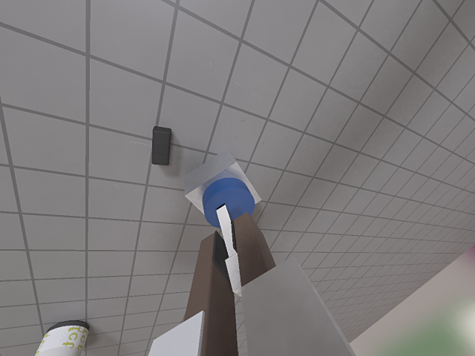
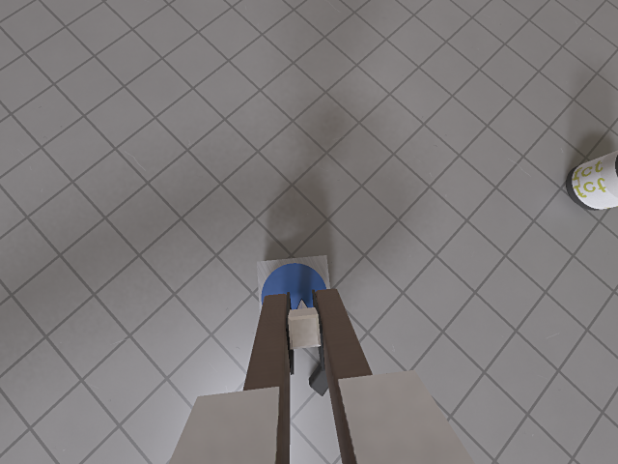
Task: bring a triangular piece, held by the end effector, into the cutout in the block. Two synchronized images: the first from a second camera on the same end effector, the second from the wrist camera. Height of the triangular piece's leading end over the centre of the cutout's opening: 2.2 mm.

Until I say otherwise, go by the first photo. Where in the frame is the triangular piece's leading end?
[222, 209]
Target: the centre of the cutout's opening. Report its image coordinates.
[221, 207]
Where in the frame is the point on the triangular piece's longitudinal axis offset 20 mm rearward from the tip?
[228, 228]
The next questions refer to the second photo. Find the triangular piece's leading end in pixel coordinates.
[302, 307]
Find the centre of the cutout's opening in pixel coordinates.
[302, 306]
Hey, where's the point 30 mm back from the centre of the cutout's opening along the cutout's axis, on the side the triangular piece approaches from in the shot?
[303, 314]
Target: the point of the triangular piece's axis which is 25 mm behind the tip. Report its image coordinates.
[302, 314]
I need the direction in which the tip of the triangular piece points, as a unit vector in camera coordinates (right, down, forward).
[-0.04, 0.17, 0.99]
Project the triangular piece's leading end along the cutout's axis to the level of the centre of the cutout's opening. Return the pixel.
[302, 306]
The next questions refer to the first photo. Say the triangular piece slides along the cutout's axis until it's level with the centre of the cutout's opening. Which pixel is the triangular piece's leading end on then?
[221, 207]
